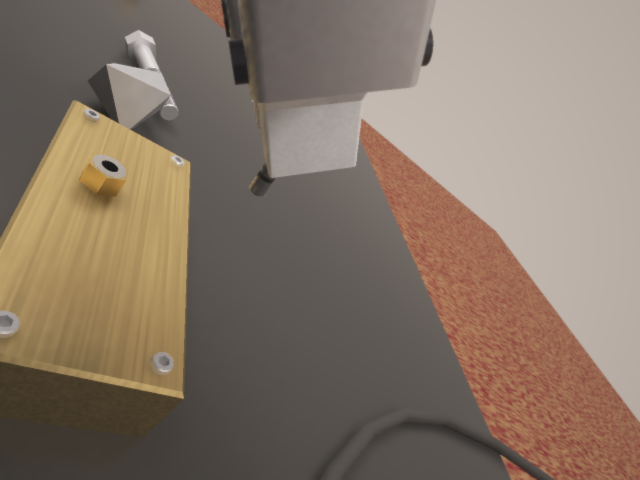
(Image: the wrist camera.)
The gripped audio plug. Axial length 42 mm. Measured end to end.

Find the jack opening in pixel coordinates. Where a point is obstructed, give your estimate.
(110, 166)
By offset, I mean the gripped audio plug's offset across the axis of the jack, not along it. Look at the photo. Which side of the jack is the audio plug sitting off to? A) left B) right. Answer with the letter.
B
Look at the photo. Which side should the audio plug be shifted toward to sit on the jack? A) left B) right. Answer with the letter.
A
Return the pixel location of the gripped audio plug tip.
(255, 192)
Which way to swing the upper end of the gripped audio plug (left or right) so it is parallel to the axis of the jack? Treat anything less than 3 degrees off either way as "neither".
Right
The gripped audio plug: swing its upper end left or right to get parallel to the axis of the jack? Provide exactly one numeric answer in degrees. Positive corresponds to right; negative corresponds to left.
6.0
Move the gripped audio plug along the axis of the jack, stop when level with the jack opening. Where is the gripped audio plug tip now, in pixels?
(193, 265)
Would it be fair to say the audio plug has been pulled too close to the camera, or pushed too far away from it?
pulled
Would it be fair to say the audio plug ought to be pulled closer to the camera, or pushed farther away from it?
pushed
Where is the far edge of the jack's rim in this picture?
(113, 163)
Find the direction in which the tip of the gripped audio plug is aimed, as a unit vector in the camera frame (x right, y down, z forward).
[-0.56, 0.66, 0.50]
